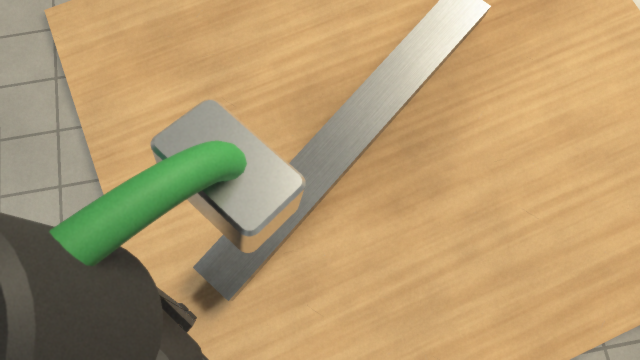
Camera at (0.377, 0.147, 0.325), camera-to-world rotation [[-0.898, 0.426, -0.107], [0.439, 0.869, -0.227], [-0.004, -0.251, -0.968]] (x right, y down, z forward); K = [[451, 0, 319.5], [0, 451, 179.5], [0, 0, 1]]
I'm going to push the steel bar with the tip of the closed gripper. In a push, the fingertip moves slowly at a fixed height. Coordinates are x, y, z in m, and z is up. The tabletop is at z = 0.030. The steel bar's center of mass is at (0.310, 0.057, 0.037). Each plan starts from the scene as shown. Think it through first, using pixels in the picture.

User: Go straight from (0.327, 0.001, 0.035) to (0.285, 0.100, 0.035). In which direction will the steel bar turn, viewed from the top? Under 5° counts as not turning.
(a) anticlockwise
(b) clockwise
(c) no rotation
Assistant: Center of mass: (352, 130)
Path: (295, 74) to (415, 170)
Looking along the push, its line passes 0.007 m left of the center of mass.
Pushing on the left turns it clockwise.
Answer: b

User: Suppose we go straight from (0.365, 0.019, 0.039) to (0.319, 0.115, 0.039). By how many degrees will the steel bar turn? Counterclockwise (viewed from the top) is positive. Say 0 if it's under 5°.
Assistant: Center of mass: (352, 130)
Path: (255, 115) to (380, 211)
Looking along the push, its line passes 0.033 m right of the center of mass.
Pushing on the right turns it counterclockwise.
Answer: 30

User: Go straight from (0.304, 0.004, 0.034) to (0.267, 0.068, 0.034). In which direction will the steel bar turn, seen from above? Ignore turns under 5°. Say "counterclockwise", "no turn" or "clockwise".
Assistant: Center of mass: (352, 130)
Path: (326, 65) to (414, 119)
Looking along the push, its line passes 0.032 m left of the center of mass.
Pushing on the left turns it clockwise.
Answer: clockwise

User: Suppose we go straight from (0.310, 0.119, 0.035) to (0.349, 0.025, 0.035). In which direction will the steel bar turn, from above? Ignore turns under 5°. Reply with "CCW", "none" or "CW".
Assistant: Center of mass: (352, 130)
Path: (395, 210) to (280, 116)
Looking along the push, its line passes 0.024 m left of the center of mass.
Pushing on the left turns it clockwise.
Answer: CW

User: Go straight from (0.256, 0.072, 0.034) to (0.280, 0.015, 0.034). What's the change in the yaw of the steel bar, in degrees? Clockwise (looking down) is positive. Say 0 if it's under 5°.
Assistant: Center of mass: (352, 130)
Path: (431, 116) to (362, 63)
Looking along the push, its line passes 0.044 m right of the center of mass.
Pushing on the right turns it counterclockwise.
Answer: -21

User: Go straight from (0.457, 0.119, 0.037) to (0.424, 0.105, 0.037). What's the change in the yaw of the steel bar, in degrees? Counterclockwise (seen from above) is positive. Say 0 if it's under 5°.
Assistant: Center of mass: (352, 130)
Path: (185, 314) to (225, 270)
The line of the push goes through the center of mass.
That leaves almost no lever to turn it.
Answer: 0
